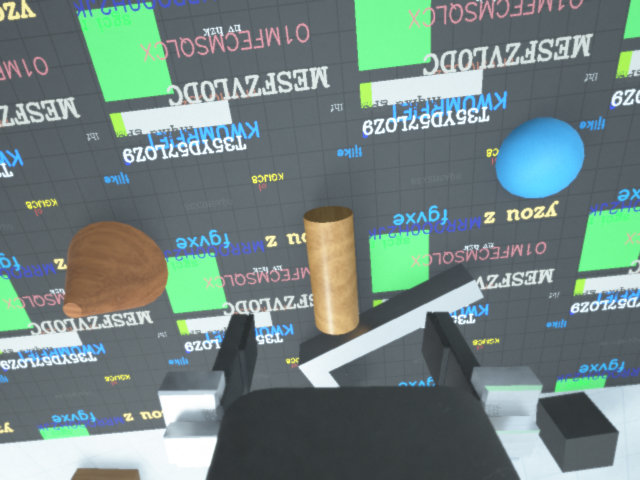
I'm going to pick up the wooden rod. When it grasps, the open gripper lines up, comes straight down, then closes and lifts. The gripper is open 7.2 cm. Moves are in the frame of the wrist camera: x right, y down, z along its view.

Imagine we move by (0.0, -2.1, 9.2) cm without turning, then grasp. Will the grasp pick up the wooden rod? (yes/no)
yes

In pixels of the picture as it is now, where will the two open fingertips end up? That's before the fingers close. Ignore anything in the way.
(279, 267) and (384, 266)

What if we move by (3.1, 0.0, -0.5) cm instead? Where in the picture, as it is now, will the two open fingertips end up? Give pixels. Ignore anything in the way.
(328, 337) and (501, 334)

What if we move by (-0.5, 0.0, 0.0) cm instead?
(245, 333) and (413, 331)
